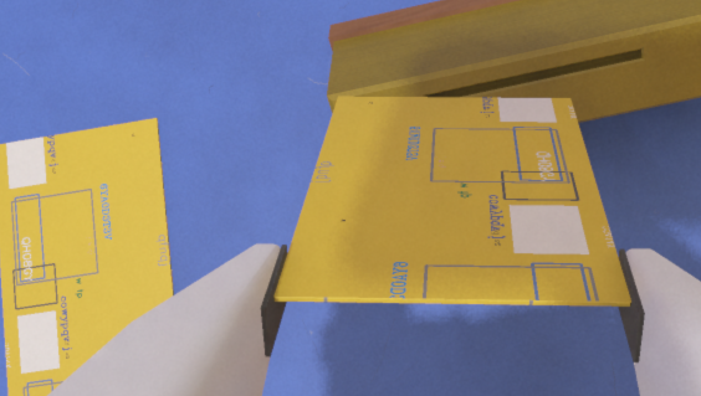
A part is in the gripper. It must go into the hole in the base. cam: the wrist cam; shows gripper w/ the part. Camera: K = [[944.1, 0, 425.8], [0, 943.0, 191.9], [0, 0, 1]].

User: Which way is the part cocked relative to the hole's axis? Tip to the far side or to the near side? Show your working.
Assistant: Tip at [454, 98]
50 mm back along its center line: [452, 195]
If it were straight, that would be at [468, 217]
The difference has a component of 23.7 px to the near side
At about 4.51 px/mm, that's 23.7 / 4.51 = 5.3 mm
Its back end leans asin(5.3 / 50) = 6° that way, so its tip points to the far side
Final answer: Far side
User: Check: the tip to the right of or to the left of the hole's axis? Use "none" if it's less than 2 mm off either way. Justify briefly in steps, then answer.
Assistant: Tip at [454, 98], hole at [533, 77]
Gap along the axis ≈ 20.2 mm
Pushed straight in, it lands at [449, 62]
Its miss has a component of 78.6 px left
Scale that way ≈ 3.98 px/mm
Offset = 78.6 / 3.98 = 19.7 mm
Final answer: Left
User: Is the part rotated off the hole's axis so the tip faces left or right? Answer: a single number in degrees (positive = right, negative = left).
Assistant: 2
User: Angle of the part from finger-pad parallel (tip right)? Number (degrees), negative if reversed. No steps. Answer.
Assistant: 0
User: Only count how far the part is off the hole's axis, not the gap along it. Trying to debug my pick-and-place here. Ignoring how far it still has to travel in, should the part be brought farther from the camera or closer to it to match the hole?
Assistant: Farther
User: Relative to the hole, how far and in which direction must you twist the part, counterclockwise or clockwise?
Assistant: Twist it 12° counterclockwise.
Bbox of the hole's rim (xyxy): [425, 50, 642, 104]
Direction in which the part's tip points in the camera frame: [0.03, -0.45, 0.89]
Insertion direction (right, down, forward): [-0.03, -0.53, 0.85]
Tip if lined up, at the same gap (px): [543, 114]
